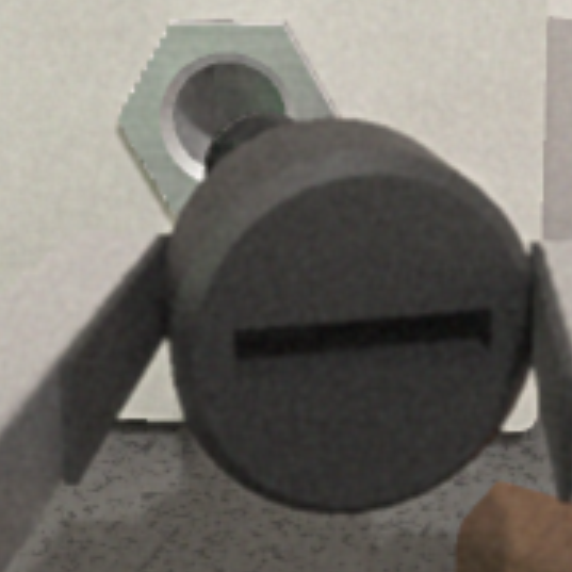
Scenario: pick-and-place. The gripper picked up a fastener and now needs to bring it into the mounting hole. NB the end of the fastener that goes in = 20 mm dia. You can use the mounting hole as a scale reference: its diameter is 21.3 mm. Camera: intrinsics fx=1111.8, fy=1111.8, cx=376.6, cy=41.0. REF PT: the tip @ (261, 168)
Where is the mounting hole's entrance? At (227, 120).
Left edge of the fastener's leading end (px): (206, 171)
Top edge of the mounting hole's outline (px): (226, 63)
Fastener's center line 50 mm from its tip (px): (317, 261)
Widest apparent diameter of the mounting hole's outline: 116 px
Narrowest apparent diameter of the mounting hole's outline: 111 px
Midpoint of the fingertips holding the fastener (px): (348, 285)
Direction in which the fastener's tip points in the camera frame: [-0.23, -0.12, 0.97]
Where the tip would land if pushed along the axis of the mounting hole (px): (280, 138)
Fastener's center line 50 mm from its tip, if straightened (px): (196, 271)
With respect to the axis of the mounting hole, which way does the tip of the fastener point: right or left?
Left
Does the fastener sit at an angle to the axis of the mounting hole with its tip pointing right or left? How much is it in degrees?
Left, 17 degrees
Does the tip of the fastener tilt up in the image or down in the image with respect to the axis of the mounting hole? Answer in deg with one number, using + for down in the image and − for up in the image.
1
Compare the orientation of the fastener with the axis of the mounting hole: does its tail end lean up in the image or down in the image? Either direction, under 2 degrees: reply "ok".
ok
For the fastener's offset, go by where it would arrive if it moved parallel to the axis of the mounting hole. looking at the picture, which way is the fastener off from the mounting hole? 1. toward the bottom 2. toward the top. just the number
1
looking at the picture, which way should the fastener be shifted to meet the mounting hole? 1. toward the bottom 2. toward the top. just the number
2
